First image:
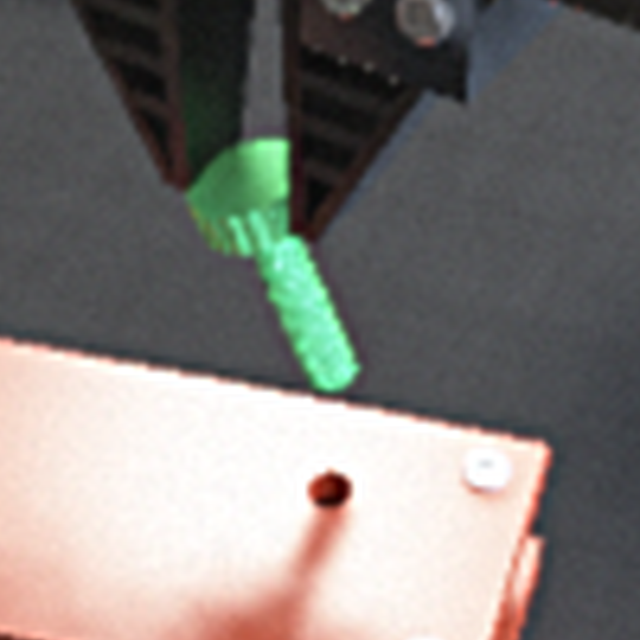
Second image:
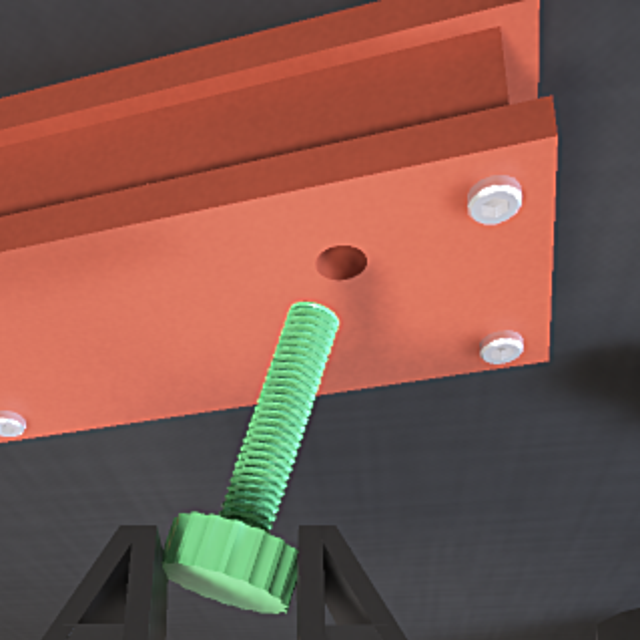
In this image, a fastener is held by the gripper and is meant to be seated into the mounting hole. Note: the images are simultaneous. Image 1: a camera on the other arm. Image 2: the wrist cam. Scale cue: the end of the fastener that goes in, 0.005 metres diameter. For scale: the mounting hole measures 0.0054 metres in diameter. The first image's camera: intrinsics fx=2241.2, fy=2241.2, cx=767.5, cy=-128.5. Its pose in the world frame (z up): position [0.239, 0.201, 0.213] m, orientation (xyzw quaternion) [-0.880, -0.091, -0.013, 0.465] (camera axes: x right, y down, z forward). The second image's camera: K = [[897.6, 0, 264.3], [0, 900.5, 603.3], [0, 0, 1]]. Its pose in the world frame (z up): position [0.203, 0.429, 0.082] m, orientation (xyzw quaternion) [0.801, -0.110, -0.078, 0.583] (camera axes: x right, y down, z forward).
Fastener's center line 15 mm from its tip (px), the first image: (286, 270)
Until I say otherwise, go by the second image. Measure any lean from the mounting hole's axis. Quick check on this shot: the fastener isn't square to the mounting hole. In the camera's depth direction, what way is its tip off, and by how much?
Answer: Toward the camera, 4.0°
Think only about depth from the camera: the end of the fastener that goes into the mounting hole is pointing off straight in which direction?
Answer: Toward the camera
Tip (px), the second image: (314, 316)
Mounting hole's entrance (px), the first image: (330, 488)
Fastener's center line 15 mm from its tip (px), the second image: (265, 461)
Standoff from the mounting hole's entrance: 10.3 mm
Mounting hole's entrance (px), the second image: (341, 263)
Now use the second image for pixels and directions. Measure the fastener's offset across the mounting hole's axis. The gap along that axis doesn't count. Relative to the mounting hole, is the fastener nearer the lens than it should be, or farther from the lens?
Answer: Nearer
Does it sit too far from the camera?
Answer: No.
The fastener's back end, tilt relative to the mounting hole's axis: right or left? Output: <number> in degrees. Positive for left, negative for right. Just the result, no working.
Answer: +18.3
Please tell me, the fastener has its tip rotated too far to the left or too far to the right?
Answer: Too far to the right.
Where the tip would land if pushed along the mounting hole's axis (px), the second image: (312, 224)
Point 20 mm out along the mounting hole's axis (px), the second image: (347, 438)
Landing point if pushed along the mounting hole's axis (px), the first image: (333, 440)
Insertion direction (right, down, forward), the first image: [-0.11, 0.82, 0.57]
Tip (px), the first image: (333, 374)
